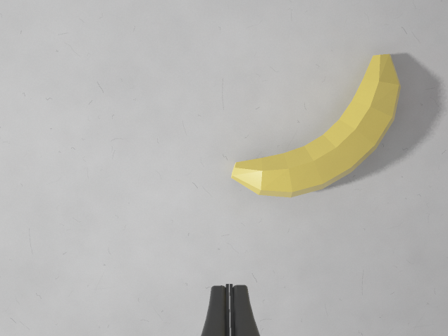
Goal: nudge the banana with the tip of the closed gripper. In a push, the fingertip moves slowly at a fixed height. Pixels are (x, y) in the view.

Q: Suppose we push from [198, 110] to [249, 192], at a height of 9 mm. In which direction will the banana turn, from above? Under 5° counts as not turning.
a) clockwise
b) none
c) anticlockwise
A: c
